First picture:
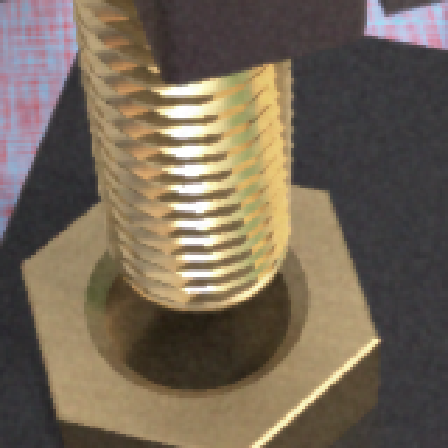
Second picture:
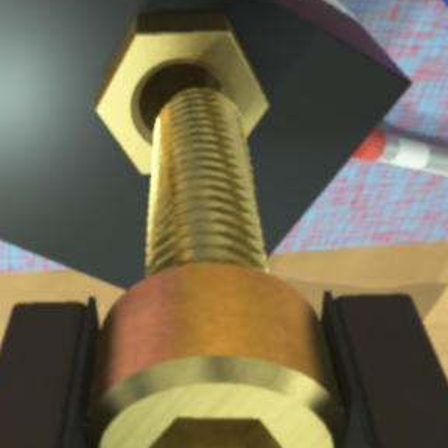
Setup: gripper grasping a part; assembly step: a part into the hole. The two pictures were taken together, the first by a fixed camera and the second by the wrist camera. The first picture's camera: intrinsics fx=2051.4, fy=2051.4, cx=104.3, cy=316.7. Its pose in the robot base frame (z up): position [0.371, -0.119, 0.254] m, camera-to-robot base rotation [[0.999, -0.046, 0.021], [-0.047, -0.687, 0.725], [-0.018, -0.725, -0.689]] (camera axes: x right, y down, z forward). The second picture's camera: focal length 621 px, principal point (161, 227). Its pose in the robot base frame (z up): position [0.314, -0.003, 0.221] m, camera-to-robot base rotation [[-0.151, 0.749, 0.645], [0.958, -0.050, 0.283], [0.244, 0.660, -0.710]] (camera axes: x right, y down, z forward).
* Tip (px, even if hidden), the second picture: (199, 127)
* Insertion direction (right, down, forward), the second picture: [-0.02, -0.58, 0.81]
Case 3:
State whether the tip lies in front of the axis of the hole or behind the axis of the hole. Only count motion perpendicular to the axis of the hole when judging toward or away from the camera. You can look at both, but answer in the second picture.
Behind
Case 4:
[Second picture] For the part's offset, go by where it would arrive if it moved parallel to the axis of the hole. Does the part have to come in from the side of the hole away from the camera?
Yes
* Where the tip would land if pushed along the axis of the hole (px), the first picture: (203, 270)
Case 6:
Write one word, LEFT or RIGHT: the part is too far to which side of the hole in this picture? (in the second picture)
RIGHT
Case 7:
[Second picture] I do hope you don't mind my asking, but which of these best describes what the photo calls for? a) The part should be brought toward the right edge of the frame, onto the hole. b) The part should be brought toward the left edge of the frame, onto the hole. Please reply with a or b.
b
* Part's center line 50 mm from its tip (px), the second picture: (206, 269)
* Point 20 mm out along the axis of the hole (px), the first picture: (183, 193)
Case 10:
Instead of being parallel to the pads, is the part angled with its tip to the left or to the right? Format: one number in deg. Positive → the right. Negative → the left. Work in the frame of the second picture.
0
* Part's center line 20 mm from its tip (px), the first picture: (191, 129)
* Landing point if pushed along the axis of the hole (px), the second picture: (197, 114)
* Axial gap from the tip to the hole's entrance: 6.7 mm
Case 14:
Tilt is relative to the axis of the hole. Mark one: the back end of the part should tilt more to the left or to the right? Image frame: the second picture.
right
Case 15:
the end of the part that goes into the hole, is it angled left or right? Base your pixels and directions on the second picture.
right
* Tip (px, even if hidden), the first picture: (199, 236)
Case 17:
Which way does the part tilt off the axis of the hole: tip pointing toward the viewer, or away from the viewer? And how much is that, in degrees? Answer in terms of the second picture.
0 degrees
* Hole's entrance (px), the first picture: (196, 300)
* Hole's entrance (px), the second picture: (182, 108)
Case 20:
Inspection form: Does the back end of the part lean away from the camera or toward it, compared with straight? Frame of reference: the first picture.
The back end leans 3° toward the camera.
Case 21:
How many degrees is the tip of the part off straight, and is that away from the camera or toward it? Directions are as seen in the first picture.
3°, away from the camera
